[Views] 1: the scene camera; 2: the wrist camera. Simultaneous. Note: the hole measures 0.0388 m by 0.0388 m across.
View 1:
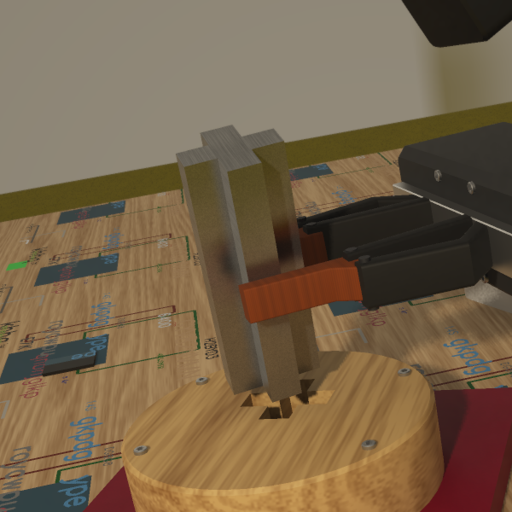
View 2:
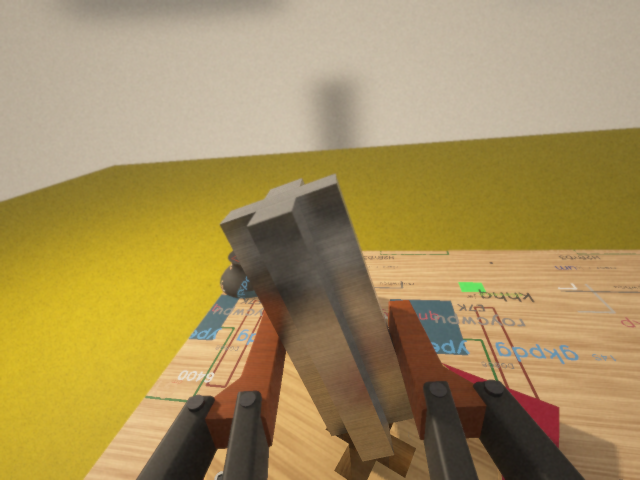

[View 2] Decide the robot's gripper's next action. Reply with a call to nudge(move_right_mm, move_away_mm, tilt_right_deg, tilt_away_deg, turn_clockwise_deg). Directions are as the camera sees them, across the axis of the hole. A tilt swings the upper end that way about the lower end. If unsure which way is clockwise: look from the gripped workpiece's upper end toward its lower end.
nudge(-1.8, -3.8, 14, -1, 34)
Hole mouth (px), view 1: (287, 398)
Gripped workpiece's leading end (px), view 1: (273, 372)
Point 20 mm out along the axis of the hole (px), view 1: (279, 355)
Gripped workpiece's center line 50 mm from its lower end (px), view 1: (254, 273)
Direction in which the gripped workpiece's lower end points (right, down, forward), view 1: [0.10, 0.82, 0.57]
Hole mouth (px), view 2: (368, 438)
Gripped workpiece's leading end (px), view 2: (371, 413)
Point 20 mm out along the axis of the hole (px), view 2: (367, 410)
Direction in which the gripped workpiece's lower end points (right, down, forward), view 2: [0.34, 0.86, 0.37]
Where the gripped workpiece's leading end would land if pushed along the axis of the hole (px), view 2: (372, 430)
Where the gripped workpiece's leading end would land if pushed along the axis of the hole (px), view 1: (278, 399)
